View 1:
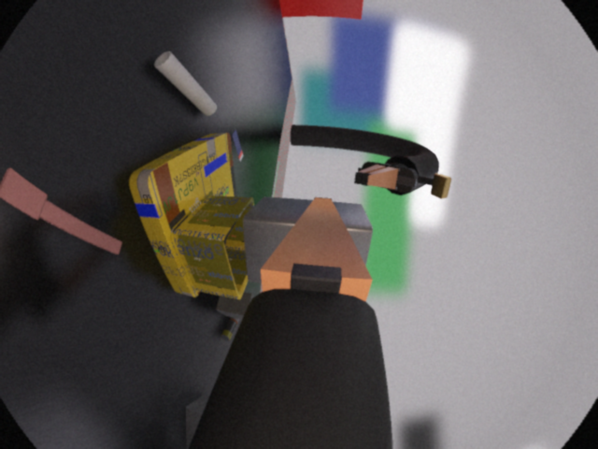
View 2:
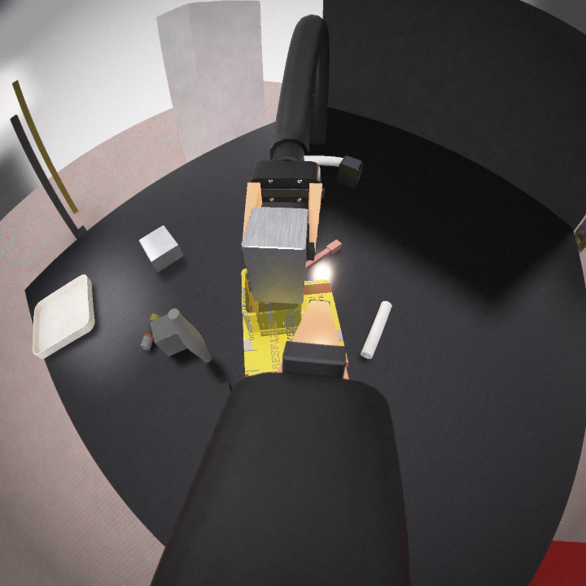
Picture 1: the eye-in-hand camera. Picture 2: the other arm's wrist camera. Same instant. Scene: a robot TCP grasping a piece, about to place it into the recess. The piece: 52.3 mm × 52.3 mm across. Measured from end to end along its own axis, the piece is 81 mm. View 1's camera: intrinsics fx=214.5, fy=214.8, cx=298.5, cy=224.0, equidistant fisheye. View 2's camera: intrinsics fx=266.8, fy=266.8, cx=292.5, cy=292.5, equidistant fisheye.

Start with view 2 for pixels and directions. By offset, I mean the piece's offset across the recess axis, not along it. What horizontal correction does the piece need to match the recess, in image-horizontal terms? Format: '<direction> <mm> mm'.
left 11.9 mm
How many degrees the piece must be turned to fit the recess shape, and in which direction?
11° counterclockwise
